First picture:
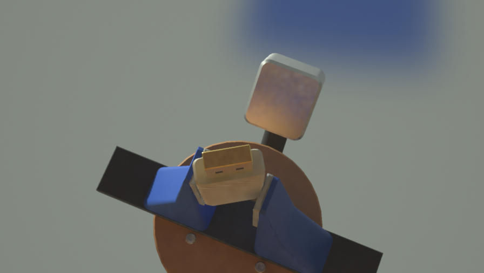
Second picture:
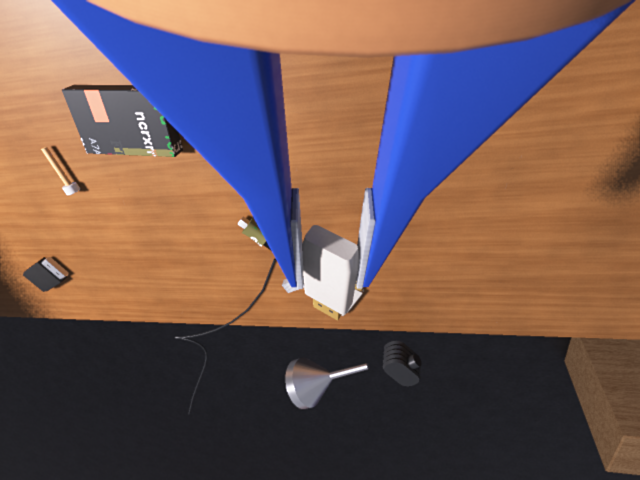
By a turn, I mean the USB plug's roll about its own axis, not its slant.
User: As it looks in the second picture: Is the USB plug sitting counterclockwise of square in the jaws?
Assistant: no

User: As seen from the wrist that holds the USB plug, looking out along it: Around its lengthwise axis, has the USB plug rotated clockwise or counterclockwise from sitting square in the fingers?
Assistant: clockwise

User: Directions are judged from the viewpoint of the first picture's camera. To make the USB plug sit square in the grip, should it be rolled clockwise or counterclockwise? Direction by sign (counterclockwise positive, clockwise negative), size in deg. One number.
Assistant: -32
